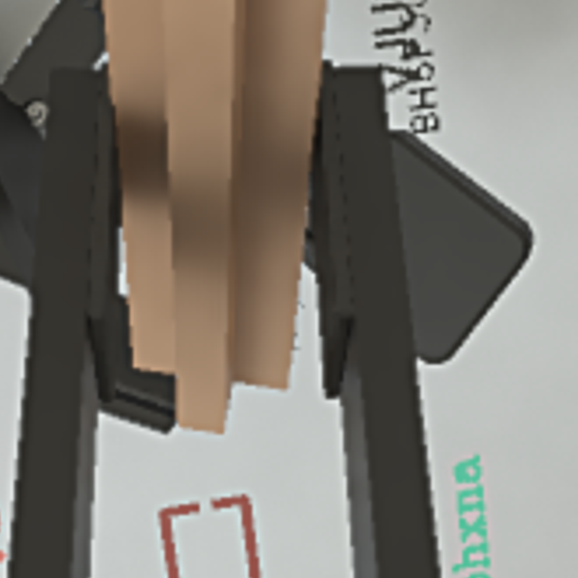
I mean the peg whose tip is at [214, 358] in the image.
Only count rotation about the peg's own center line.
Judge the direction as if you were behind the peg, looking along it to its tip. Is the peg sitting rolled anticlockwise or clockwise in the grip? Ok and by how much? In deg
10.0 degrees clockwise
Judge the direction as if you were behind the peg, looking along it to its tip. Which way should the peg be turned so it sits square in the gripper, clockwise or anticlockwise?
anticlockwise
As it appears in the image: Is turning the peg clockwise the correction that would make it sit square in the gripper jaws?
no
